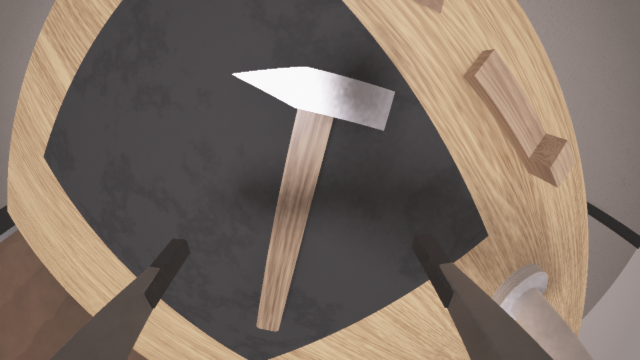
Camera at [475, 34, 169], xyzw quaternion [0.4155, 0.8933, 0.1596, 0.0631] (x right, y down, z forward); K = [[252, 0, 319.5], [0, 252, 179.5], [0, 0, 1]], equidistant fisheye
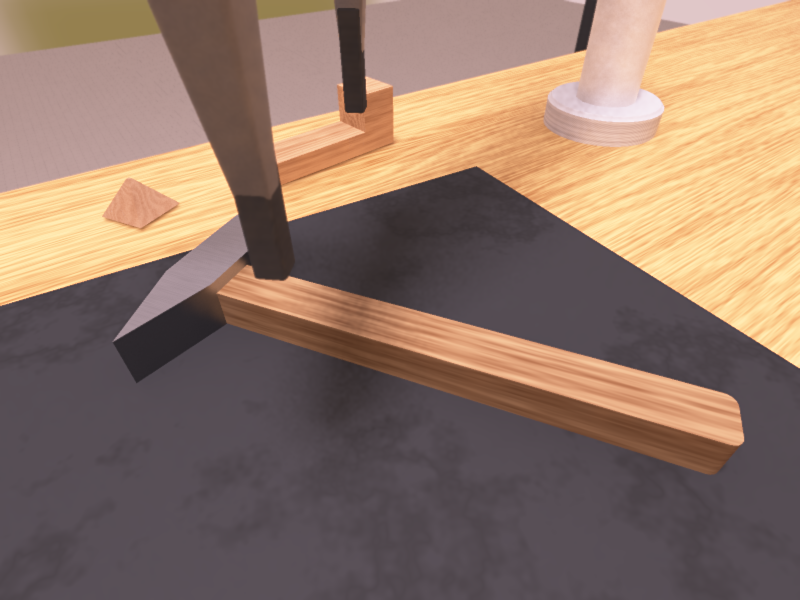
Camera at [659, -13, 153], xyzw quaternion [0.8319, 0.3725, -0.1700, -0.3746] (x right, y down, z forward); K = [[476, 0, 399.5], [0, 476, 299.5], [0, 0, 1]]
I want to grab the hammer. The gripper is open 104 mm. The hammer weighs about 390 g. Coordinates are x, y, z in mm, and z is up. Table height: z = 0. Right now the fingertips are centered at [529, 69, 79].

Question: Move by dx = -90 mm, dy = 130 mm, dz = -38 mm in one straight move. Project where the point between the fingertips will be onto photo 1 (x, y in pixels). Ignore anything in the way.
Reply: [513, 220]

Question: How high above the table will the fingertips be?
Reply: 41 mm

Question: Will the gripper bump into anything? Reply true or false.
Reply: false

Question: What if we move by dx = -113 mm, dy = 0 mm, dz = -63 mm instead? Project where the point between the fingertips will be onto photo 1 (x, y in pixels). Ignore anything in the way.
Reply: [418, 63]

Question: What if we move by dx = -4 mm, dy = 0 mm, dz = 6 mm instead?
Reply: [302, 251]
